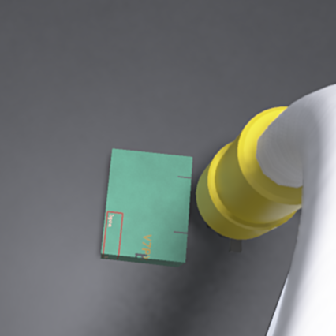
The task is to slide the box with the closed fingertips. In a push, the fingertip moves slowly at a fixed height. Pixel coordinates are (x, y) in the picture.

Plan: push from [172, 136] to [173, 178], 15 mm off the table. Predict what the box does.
It slides, and turns clockwise by about 15° (seen from above).
